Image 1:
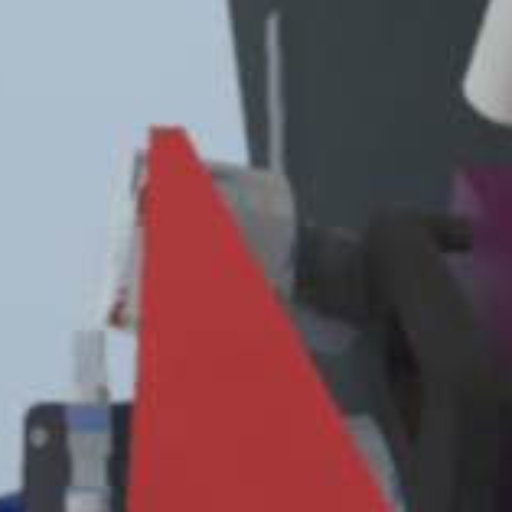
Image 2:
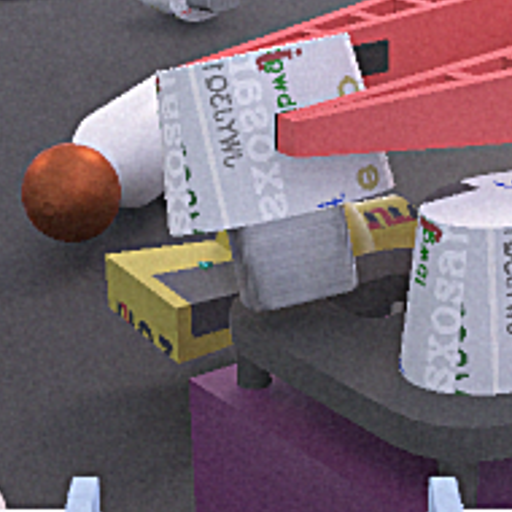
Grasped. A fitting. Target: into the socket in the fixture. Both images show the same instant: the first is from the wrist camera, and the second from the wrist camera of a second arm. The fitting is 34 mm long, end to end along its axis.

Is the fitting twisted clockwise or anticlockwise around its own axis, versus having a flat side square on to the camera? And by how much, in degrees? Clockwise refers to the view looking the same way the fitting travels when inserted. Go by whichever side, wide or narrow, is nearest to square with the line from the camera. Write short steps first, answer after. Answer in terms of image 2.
Across its tip, its midline runs from (249, 308) to (350, 284)
Square to the camera, that would run from (248, 307) to (352, 285)
So it's rolled about 13° anticlockwise
Answer: Anticlockwise, 13 deg
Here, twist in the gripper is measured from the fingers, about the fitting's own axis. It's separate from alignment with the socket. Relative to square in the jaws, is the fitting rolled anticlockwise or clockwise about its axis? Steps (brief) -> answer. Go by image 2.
Across its tip, its midline runs from (249, 308) to (350, 284)
Square in the fingers, that would run from (256, 310) to (342, 283)
So it's rolled about 20° clockwise
Answer: Clockwise
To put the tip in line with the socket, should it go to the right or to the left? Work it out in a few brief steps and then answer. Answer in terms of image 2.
Tip at (300, 296), socket at (387, 294)
Gap along the axis ≈ 3.4 mm
Pushed straight in, it lands at (300, 319)
Its miss has a component of 87.2 px to the left
Scale that way ≈ 7.12 px/mm
Offset = 87.2 / 7.12 = 12.2 mm
Answer: Right
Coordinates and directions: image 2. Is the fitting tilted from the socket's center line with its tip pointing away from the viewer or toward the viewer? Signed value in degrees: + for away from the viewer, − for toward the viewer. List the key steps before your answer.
If it were straight, the fitting would be seen about 67° from end-on
It's seen about 81° from end-on
Its tail end leans 81 - 67 = 14° away from the viewer, so its tip points toward the viewer
Answer: -14
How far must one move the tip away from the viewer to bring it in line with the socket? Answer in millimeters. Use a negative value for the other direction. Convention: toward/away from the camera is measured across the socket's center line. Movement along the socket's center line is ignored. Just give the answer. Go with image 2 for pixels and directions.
8.6
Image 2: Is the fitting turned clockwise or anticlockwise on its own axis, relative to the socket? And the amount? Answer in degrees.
Clockwise, 21 deg
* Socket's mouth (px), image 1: (402, 374)
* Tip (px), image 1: (349, 295)
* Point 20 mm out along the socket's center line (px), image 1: (242, 372)
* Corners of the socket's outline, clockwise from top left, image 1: (390, 295), (426, 381), (415, 459), (382, 367)
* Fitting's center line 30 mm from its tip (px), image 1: (142, 238)
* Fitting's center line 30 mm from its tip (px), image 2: (256, 79)
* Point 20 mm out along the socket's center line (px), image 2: (389, 160)
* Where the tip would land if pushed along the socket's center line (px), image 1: (374, 295)
